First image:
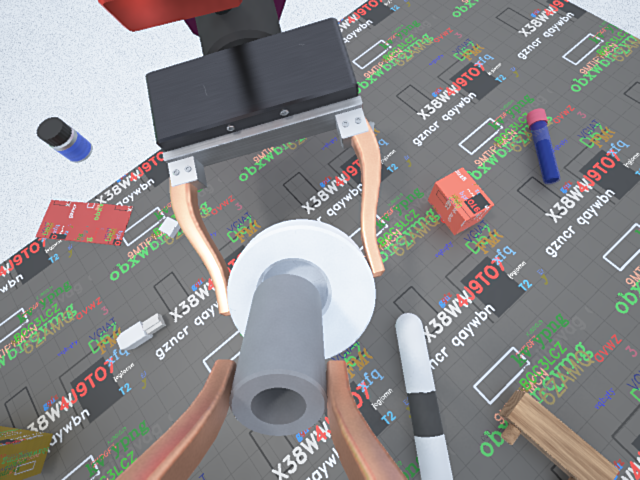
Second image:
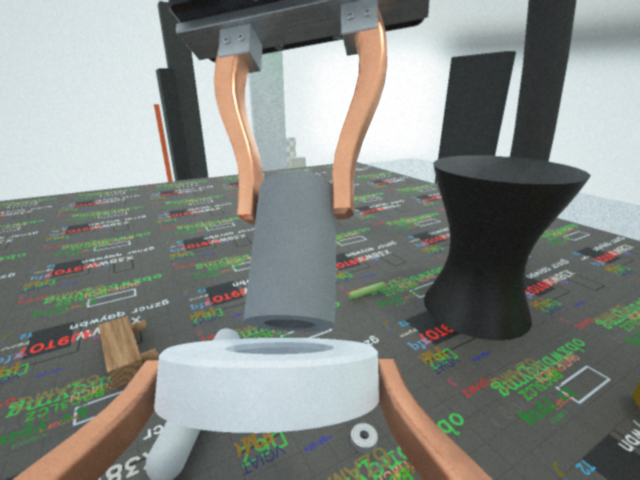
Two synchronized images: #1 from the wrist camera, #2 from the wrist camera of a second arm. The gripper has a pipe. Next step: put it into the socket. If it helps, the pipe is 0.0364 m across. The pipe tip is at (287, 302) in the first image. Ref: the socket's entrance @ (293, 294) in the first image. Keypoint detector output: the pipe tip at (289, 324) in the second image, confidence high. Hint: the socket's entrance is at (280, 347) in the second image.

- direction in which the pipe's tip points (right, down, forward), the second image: [-0.03, 0.91, -0.41]
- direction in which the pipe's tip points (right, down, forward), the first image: [-0.04, -0.45, 0.89]
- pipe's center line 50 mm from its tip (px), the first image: (280, 380)
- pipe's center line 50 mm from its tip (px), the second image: (296, 214)
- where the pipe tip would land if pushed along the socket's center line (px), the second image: (289, 347)
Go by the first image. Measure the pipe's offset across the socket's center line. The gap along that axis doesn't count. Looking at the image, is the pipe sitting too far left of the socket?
Yes
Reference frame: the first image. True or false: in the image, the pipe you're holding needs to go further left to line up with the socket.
False
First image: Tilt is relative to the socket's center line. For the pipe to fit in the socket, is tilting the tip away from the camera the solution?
Yes
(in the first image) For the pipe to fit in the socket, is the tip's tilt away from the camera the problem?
No
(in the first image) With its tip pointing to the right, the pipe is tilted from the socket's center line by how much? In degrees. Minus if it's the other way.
-3
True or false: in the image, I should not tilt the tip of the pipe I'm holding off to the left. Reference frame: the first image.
True
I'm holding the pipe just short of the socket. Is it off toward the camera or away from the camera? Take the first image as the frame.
It's off away from the camera.
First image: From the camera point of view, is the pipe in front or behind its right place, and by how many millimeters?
Behind, 1.8 mm
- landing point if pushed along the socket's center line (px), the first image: (288, 296)
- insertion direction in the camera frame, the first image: [-0.02, -0.25, 0.97]
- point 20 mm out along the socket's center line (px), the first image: (291, 310)
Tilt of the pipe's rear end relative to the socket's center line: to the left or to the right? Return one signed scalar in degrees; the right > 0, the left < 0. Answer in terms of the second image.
3
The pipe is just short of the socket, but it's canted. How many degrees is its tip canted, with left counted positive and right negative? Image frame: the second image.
+3°
